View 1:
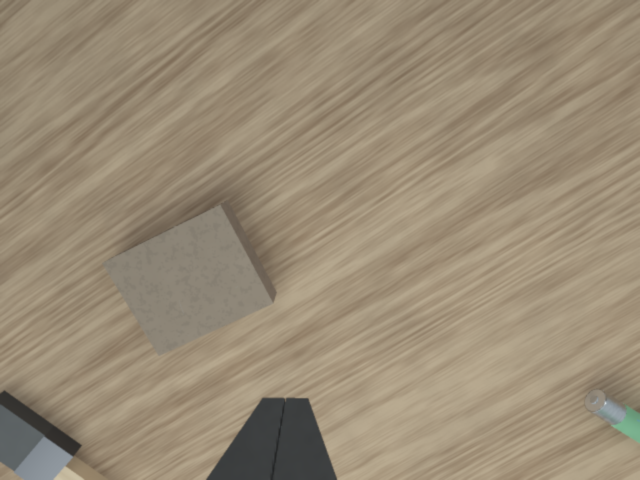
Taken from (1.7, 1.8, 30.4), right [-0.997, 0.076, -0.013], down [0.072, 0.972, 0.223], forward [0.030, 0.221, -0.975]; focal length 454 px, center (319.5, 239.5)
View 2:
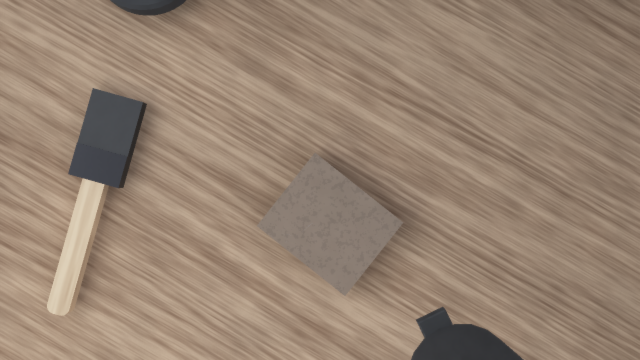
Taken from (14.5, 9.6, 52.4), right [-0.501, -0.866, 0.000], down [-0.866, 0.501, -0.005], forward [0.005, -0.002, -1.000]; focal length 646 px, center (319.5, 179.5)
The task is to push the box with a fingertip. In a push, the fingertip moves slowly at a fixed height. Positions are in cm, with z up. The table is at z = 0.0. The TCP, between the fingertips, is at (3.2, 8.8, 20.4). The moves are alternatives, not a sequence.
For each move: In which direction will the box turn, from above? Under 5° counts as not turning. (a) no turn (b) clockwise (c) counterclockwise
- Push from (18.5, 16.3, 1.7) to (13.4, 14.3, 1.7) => c
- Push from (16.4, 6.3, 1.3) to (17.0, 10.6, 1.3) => c
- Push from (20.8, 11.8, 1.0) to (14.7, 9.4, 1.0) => b
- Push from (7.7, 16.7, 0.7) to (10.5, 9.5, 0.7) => c
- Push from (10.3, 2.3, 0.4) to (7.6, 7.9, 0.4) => b
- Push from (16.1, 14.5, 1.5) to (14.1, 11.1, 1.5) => b
